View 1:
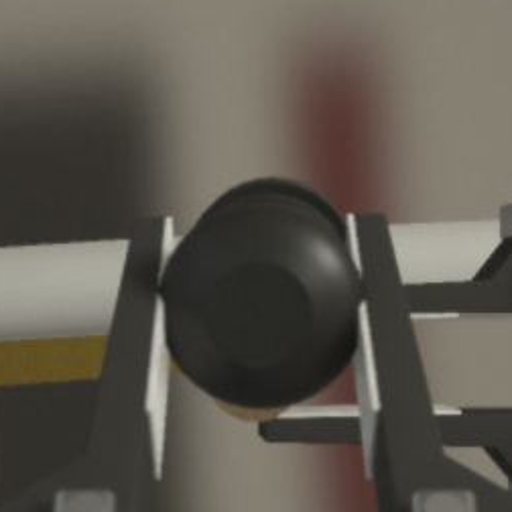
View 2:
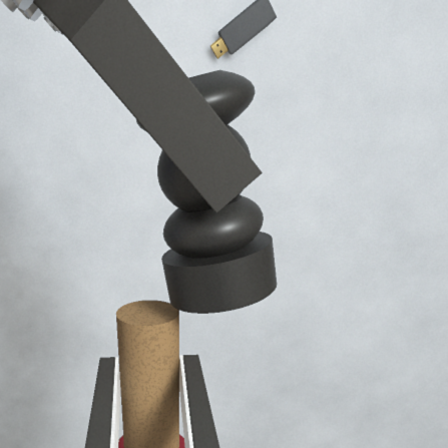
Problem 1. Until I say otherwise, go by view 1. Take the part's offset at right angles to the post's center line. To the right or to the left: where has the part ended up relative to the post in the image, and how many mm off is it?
To the right, 3.6 mm
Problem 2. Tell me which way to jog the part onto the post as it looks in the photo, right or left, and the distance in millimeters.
Left, 3.6 millimeters
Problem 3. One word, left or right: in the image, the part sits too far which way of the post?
right
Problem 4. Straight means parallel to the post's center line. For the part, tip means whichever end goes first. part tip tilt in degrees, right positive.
3
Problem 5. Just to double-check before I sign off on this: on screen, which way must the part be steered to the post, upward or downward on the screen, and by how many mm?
Downward, 21.9 mm
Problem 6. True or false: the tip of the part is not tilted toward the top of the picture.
False
